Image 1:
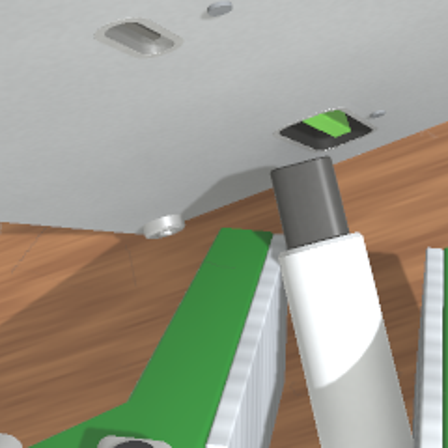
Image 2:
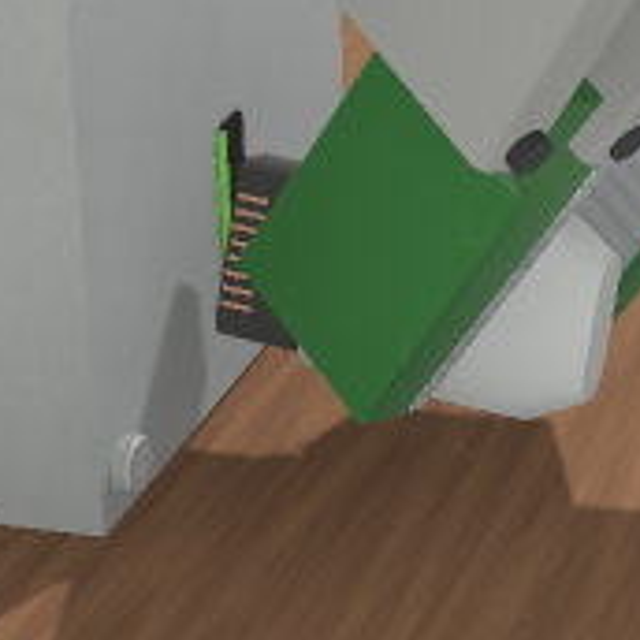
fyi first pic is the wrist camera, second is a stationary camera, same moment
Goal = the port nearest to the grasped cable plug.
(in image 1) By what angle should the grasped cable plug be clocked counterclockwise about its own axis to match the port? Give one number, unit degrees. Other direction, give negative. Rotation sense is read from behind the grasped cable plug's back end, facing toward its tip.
14.0
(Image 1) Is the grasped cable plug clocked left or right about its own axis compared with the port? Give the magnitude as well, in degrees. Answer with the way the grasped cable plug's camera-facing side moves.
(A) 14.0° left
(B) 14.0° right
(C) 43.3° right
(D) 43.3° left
B
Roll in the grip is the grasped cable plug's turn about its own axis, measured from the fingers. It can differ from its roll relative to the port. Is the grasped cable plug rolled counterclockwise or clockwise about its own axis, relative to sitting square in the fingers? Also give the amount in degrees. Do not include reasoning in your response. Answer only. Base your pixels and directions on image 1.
Clockwise, 3.1°
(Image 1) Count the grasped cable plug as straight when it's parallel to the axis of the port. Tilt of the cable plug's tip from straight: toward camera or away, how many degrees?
Toward, 6.6°
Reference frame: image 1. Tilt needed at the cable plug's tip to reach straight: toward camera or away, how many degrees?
Away, 6.6°
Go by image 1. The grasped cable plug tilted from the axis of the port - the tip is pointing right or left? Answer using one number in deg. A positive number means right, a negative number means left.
3.5
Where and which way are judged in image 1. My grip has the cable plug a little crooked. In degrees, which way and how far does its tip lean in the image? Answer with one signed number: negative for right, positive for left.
-3.5°
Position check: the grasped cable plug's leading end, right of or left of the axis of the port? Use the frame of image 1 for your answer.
Left
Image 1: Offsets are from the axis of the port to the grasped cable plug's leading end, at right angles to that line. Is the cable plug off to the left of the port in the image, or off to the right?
It's off to the left.
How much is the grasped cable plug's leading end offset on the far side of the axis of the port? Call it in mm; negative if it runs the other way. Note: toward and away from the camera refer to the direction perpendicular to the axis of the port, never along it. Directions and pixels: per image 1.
3.6
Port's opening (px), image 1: (328, 131)
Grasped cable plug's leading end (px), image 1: (303, 168)
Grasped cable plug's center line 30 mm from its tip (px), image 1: (358, 399)
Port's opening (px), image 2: (232, 201)
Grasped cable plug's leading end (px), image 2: (240, 242)
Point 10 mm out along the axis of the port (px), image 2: (318, 210)
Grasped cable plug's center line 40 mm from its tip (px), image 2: (584, 324)
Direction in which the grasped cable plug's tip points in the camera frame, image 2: [-0.96, -0.21, 0.18]
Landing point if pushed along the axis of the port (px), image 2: (215, 239)
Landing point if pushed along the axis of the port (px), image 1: (297, 148)
